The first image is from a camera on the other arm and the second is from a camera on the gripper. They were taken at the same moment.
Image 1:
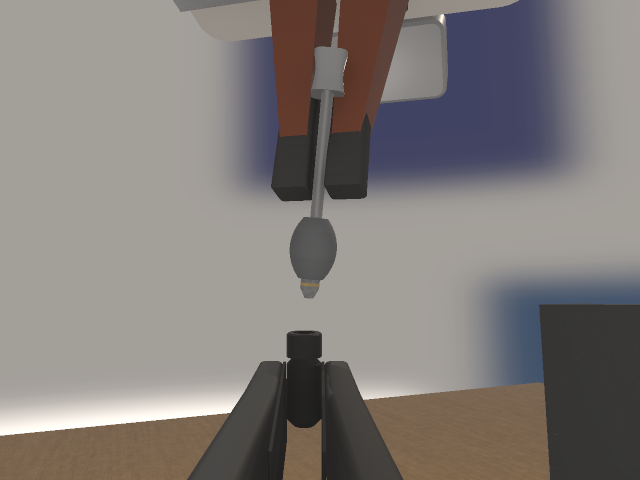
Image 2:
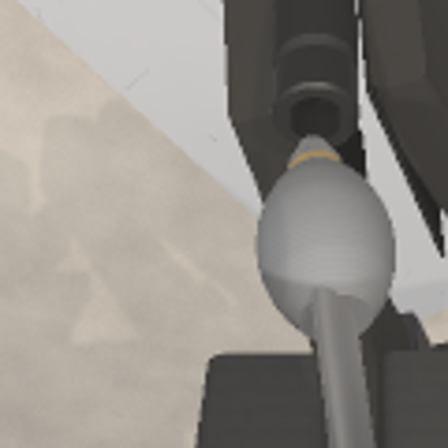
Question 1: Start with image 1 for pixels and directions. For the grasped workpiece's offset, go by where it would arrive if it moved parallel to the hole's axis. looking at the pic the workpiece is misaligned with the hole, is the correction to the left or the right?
to the left

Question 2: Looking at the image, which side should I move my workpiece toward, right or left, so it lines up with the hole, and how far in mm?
Left, 1.2 mm

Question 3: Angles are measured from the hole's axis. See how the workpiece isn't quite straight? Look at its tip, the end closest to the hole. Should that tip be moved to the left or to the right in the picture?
Right

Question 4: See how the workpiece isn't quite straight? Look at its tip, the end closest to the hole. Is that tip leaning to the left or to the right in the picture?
Left

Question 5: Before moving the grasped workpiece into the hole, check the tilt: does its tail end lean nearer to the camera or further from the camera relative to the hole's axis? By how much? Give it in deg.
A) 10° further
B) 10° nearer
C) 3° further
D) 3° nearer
D

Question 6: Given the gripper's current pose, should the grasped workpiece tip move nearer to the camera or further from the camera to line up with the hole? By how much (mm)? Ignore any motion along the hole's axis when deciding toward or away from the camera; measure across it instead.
4.3 mm nearer

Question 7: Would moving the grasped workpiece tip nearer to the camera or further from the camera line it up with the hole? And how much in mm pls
4.3 mm nearer

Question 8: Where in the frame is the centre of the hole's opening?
(304, 332)

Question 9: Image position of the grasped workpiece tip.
(308, 297)

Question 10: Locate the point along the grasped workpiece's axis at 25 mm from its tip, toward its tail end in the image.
(317, 206)

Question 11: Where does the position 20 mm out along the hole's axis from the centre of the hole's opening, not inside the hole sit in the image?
(304, 256)

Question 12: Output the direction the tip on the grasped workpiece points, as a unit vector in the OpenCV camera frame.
[-0.09, 1.00, 0.00]

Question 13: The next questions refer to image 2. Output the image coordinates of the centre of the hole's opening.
(315, 119)

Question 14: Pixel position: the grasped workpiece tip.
(312, 145)

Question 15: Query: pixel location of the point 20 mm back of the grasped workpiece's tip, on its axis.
(333, 302)

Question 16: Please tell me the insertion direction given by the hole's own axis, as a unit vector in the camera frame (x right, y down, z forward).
[0.00, -0.81, 0.58]

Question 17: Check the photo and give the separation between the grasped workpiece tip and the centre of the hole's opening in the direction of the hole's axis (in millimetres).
8.7

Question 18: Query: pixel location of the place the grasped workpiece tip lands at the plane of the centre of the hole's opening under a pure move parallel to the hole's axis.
(312, 85)

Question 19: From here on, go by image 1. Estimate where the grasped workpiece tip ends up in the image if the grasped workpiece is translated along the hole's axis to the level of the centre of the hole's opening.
(308, 330)
